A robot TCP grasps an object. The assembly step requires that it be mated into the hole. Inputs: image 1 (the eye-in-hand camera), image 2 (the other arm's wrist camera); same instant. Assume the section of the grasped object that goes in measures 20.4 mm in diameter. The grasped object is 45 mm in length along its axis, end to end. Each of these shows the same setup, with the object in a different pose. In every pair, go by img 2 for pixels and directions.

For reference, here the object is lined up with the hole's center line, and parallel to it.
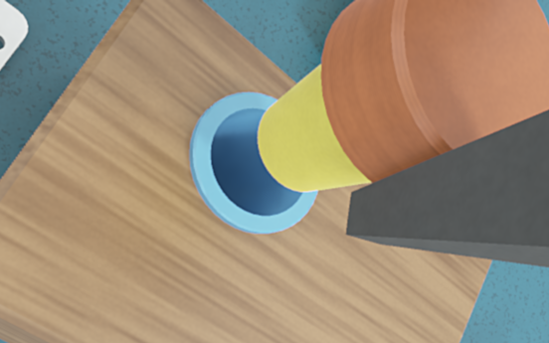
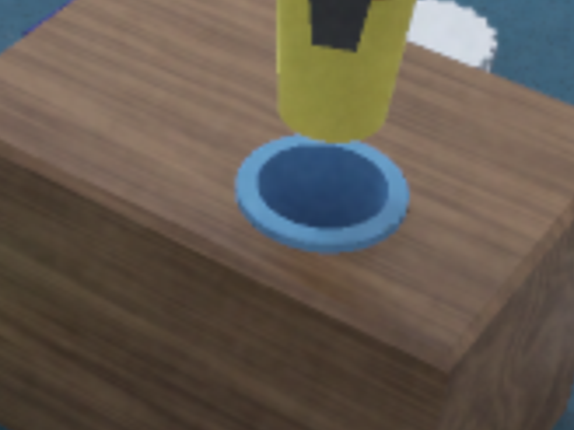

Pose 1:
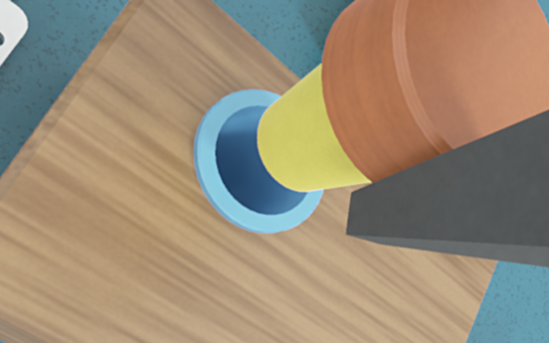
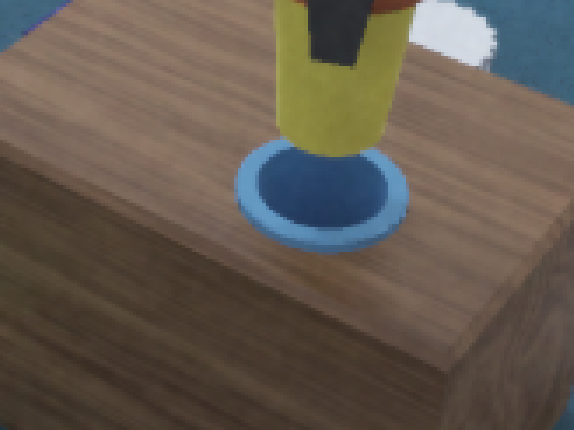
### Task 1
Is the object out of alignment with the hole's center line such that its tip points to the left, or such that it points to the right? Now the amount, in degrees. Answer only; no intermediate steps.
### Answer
0.0°
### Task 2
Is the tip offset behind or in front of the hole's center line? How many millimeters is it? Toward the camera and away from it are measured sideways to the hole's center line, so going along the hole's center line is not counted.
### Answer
0 mm
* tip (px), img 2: (330, 123)
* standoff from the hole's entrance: 13 mm

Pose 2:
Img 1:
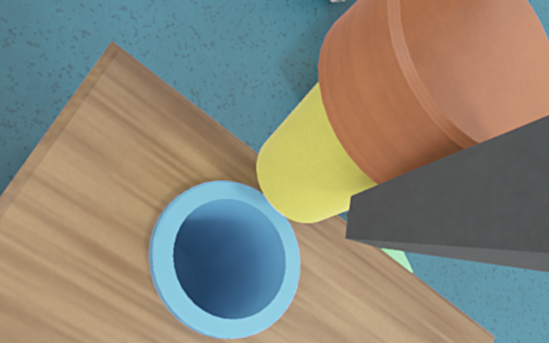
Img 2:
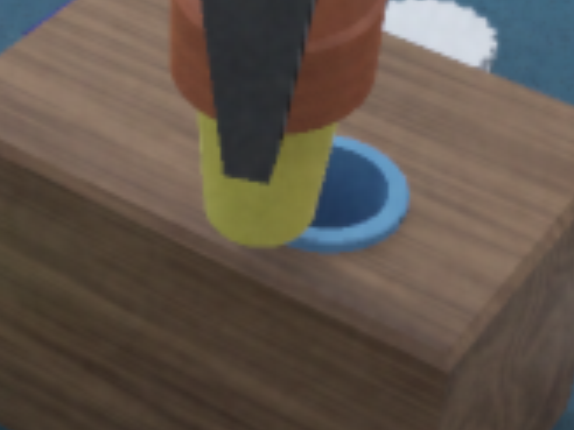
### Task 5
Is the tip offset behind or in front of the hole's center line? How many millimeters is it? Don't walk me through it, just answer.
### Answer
14 mm in front
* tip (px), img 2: (259, 205)
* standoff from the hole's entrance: 7 mm

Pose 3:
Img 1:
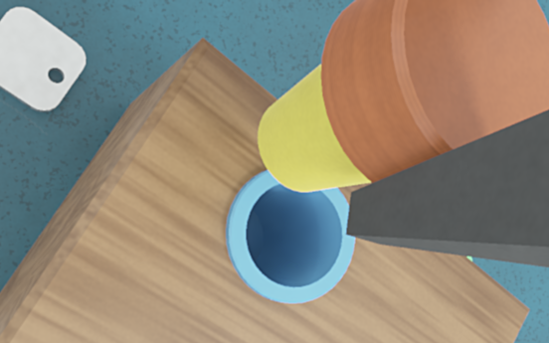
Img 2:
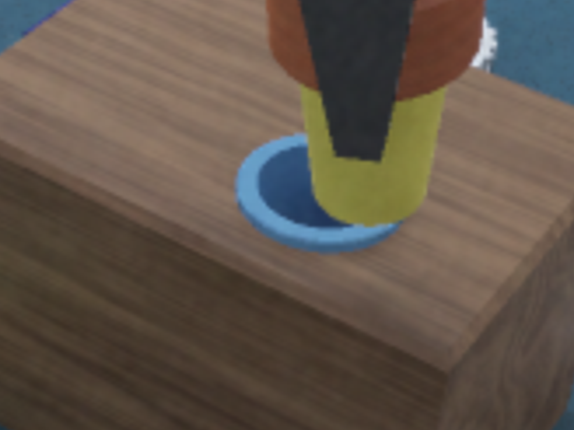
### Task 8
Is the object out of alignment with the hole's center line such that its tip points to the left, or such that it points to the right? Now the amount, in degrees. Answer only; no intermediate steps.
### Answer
4.7° right
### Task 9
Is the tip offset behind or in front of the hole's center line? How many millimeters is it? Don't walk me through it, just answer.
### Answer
15 mm in front
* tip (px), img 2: (369, 185)
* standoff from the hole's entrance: 13 mm
